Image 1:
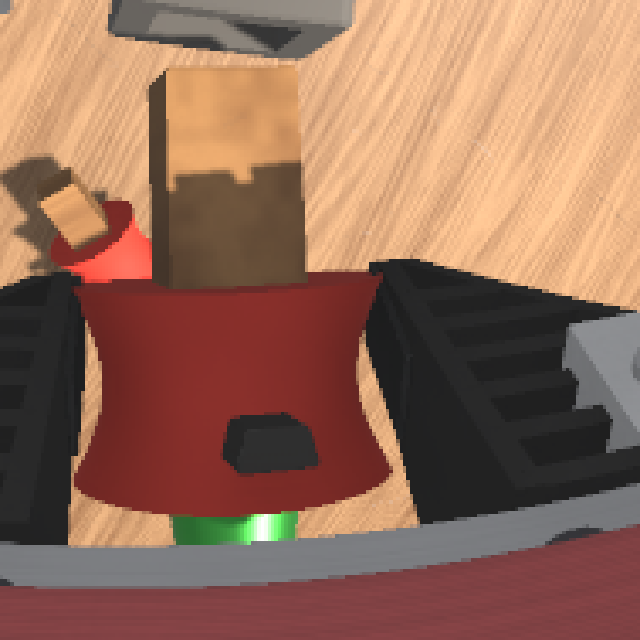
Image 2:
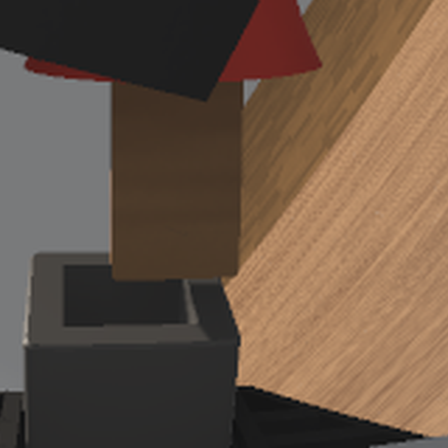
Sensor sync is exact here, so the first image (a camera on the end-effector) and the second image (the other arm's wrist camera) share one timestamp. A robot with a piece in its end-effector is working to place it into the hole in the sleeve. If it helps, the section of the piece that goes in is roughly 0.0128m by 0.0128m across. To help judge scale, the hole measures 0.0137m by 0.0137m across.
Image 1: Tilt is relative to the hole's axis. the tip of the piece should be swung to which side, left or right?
right

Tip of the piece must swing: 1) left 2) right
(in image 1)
2

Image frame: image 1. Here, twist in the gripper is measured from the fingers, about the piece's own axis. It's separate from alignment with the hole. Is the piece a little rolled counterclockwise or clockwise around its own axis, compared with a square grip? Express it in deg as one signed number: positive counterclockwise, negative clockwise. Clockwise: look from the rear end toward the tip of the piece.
-8

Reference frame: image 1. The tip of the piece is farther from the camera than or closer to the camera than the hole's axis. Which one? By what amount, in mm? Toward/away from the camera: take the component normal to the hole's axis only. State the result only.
farther, 4.8 mm

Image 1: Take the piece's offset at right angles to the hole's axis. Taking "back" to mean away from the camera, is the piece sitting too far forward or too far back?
too far back

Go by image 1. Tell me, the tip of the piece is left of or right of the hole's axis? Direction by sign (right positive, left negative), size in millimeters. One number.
0.3

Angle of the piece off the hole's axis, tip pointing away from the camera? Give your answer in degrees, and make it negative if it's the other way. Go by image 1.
-1
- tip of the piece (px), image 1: (219, 74)
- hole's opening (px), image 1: (220, 33)
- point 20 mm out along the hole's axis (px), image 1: (196, 234)
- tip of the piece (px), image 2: (170, 260)
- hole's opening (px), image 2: (126, 293)
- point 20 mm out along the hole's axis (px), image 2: (130, 119)
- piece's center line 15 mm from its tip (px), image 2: (172, 125)
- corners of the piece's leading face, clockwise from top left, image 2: (113, 244), (219, 242), (235, 277), (114, 280)
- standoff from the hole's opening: 3.4 mm
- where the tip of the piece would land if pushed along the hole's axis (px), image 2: (169, 288)
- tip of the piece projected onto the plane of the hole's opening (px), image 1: (222, 42)
